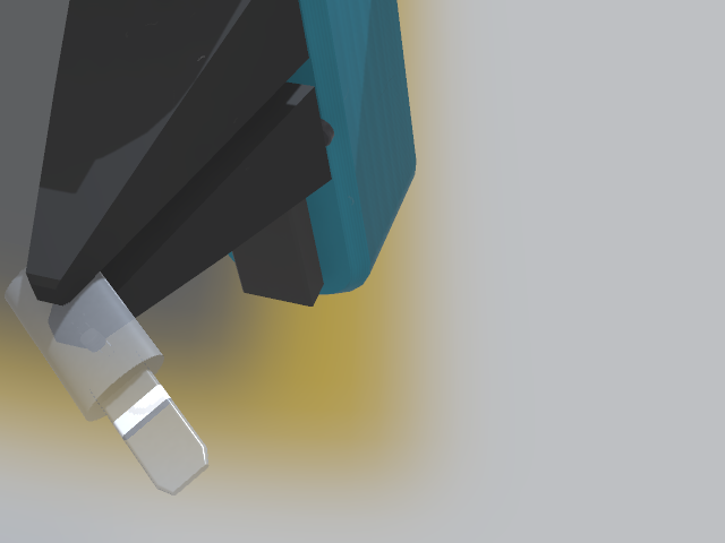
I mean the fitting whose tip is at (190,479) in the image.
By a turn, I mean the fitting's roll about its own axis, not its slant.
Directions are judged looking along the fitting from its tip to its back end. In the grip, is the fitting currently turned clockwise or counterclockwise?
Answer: counterclockwise
